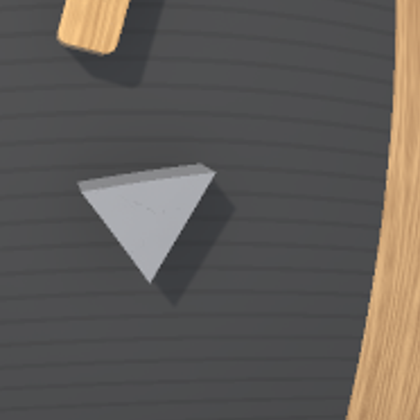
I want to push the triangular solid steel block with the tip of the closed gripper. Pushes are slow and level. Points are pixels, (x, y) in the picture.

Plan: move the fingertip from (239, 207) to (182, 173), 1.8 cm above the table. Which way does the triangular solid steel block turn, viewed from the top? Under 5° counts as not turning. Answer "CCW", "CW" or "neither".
CCW
